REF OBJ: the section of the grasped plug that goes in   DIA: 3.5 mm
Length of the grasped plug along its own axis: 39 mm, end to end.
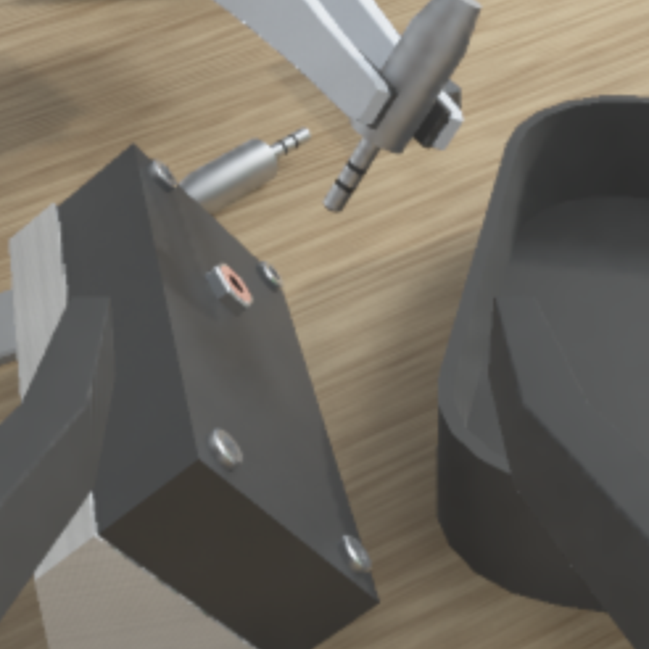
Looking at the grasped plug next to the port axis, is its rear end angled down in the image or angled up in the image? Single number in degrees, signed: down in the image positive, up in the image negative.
-19

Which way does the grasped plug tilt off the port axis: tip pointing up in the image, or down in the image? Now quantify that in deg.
down, 19 degrees

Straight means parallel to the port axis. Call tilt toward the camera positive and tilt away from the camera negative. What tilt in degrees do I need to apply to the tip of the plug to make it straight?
+7°

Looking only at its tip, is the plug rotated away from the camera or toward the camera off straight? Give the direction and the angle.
Away from the camera, 7°

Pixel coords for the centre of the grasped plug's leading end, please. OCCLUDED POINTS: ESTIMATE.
(330, 208)

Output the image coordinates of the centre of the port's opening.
(235, 284)

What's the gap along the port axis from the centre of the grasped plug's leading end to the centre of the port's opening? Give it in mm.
20.2 mm

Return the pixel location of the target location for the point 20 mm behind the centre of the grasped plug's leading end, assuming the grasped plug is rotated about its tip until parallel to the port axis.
(429, 131)

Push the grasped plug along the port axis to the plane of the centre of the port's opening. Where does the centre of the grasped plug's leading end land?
(235, 283)
